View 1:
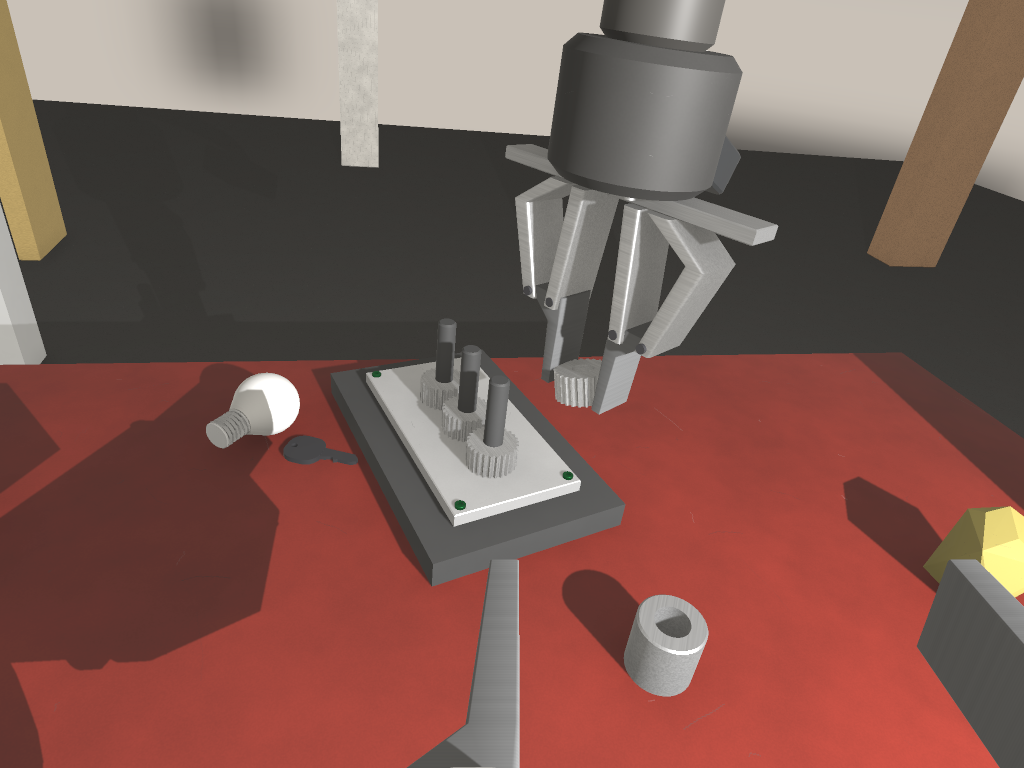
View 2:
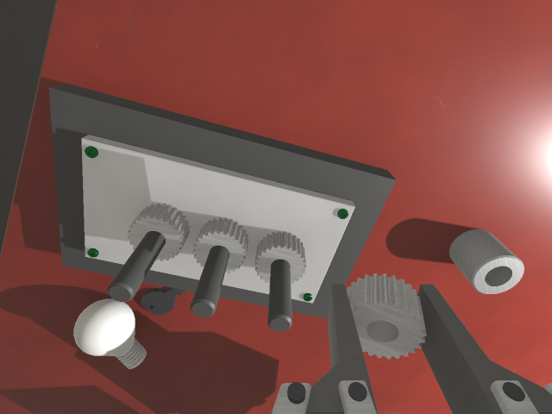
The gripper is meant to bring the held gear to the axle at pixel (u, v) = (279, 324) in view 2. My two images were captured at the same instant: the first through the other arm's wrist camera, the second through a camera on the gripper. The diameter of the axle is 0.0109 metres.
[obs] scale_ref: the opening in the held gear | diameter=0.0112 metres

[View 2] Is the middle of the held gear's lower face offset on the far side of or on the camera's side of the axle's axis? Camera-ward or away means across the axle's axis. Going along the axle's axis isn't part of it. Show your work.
View 2: leading end at (381, 301), axle at (279, 324)
View 1: leading end at (584, 395), axle at (499, 379)
Let g be the gap along the axis, d the offset away from view 2's camera, and s the offset to the right in view 2
s ≈ 43.6 mm
In view 2 it looks -8.9 mm out along the axis: 0.76 g + 0.64 d - 0.13 s = -8.9
In view 1 it looks -3.3 mm out along the axis: 0.86 g - 0.43 d - 0.29 s = -3.3
Solving: g = 5.2 mm, d = -11.3 mm
Answer: camera's side
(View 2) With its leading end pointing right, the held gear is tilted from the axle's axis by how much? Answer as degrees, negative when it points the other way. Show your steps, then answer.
Leading end at (381, 301)
10 mm back along its center line: (382, 321)
If it were straight, that would be at (389, 322)
The difference has a component of 6.9 px left
At about 2.75 px/mm, that's 6.9 / 2.75 = 2.5 mm
Its tail end leans asin(2.5 / 10) = 14° that way, so its leading end points right
Answer: 14
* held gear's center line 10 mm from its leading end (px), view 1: (583, 377)
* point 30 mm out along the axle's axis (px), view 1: (505, 328)
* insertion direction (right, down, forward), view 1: [-0.11, 0.85, 0.52]
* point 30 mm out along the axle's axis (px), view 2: (279, 394)
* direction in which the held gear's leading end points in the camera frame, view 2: [0.25, -0.45, 0.85]
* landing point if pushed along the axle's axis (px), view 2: (377, 292)
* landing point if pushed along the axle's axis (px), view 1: (582, 404)
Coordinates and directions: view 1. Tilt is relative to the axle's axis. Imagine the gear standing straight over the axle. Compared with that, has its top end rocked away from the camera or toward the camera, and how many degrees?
Away from the camera, 9 degrees.
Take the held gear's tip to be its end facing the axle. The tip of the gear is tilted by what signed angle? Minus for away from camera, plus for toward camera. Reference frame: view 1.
+9°
